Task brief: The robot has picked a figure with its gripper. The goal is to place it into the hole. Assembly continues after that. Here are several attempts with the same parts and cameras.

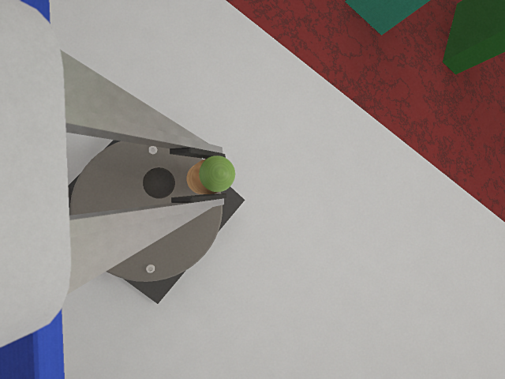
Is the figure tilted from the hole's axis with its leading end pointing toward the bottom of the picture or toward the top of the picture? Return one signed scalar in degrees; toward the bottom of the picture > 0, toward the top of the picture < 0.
1.7
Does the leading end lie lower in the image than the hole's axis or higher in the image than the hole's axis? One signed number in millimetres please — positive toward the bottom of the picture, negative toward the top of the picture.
-2
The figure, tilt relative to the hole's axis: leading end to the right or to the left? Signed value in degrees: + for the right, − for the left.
0.7
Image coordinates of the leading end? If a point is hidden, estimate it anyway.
[202, 178]
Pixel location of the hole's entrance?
[159, 183]
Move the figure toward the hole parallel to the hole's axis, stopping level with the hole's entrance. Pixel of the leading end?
[199, 179]

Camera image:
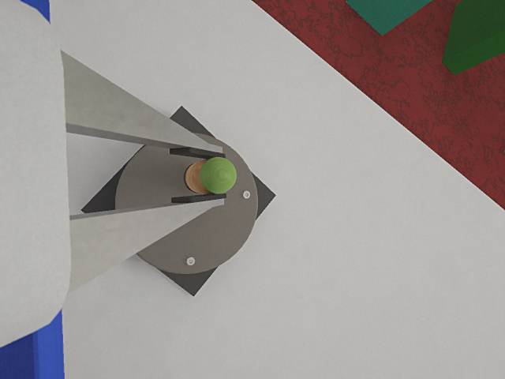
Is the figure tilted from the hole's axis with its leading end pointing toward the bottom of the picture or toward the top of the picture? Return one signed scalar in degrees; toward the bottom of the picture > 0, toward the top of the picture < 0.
0.0
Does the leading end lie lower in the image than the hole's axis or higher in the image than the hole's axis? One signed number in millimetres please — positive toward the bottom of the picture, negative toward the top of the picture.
0
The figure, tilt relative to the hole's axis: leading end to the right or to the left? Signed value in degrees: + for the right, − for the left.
0.0
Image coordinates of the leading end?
[201, 177]
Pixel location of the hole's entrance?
[198, 177]
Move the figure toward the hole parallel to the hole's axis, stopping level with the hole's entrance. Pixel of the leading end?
[198, 177]

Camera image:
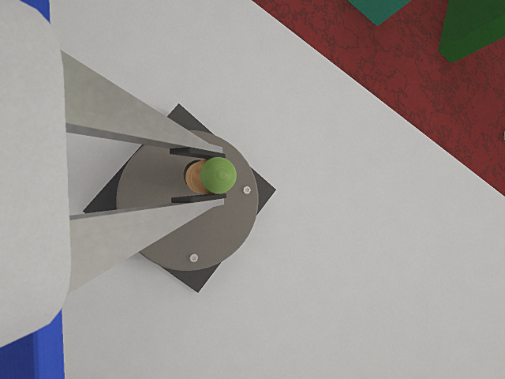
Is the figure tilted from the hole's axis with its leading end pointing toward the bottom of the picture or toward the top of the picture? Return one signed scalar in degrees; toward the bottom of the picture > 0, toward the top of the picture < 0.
0.0
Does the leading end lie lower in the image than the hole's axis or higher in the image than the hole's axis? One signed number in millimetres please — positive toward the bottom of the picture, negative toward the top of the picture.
2
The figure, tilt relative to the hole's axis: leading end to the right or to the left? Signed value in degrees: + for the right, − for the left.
0.0
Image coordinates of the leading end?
[201, 177]
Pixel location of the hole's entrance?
[198, 174]
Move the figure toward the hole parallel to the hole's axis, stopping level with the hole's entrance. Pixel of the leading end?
[198, 177]

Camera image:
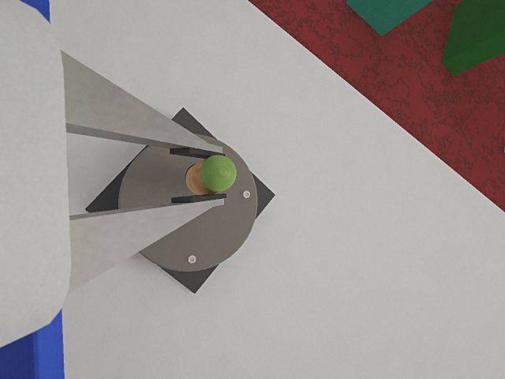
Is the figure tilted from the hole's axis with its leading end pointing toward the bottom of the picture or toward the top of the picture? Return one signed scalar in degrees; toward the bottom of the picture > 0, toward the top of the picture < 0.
2.5
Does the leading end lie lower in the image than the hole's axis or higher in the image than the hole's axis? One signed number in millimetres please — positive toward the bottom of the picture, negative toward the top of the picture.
1
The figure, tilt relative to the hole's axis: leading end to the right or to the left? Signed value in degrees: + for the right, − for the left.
0.1
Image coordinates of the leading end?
[201, 179]
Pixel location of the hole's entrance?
[199, 177]
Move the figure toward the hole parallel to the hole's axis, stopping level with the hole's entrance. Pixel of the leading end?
[197, 179]

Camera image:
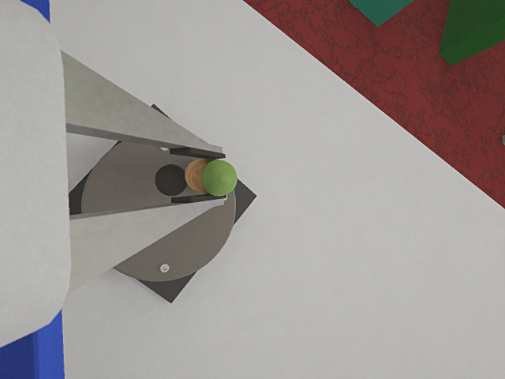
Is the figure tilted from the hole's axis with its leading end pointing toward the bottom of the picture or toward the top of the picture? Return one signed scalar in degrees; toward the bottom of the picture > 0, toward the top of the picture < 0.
-2.6
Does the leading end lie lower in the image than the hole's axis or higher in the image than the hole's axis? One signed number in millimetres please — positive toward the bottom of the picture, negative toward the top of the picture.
-3
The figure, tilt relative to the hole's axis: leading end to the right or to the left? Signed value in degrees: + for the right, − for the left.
-0.8
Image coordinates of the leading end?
[200, 175]
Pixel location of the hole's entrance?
[171, 180]
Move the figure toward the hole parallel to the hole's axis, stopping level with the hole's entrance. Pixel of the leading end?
[199, 175]
